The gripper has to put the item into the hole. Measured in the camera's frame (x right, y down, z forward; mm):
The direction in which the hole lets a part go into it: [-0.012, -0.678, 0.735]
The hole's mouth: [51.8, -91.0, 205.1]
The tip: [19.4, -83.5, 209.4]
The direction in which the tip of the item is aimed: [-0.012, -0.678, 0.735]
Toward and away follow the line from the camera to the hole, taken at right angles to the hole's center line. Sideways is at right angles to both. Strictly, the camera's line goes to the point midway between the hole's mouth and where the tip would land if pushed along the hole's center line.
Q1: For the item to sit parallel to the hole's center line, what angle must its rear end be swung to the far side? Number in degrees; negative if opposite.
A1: 0
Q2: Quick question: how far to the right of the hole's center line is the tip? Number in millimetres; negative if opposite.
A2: -32.8
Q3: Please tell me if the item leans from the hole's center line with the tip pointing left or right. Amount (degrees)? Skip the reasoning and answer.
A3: 0°
